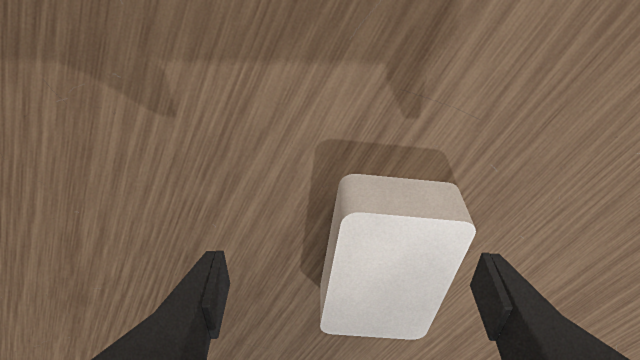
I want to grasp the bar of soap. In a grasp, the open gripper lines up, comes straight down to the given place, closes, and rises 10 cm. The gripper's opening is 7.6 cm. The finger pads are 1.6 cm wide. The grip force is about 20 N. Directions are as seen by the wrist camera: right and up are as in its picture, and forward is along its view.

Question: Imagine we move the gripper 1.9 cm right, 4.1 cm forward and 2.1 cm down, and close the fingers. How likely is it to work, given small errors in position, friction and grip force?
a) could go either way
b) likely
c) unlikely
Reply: c
